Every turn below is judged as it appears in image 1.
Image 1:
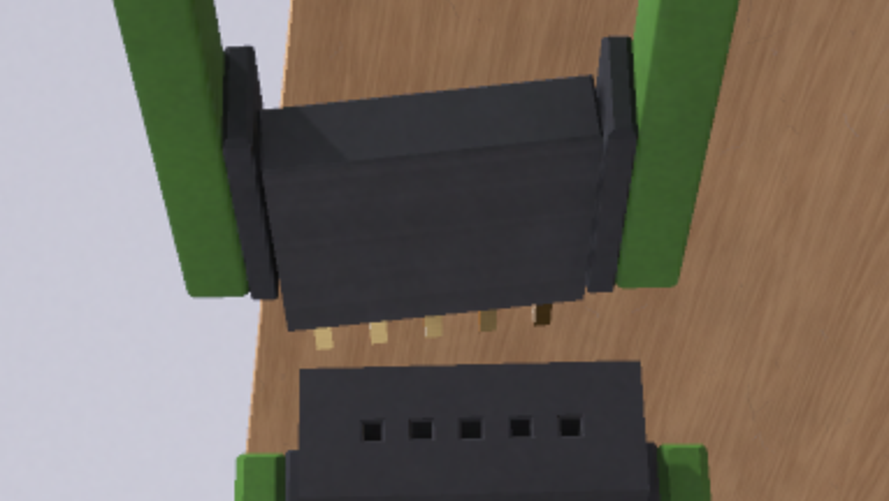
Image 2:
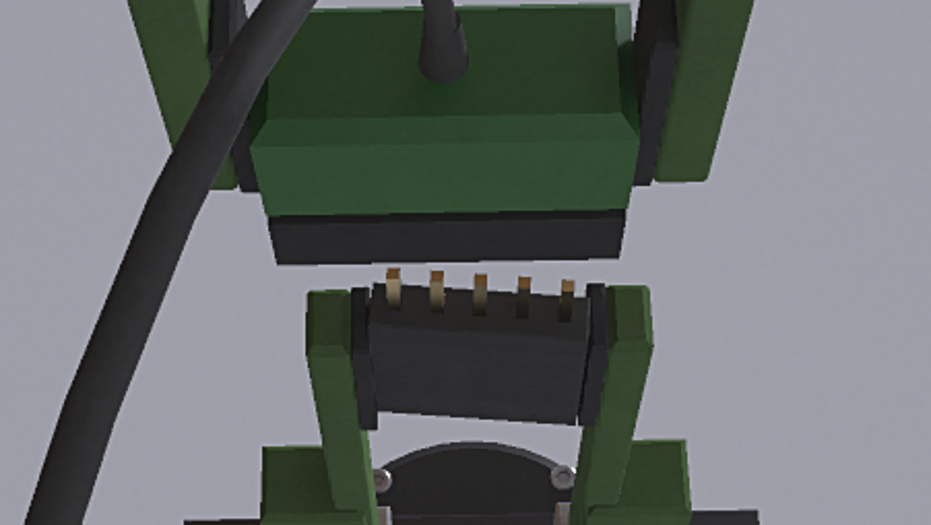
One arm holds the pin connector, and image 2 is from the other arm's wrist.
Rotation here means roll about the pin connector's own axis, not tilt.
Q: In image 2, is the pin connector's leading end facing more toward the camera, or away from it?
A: toward

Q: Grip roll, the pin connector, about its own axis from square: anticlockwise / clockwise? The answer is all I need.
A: anticlockwise
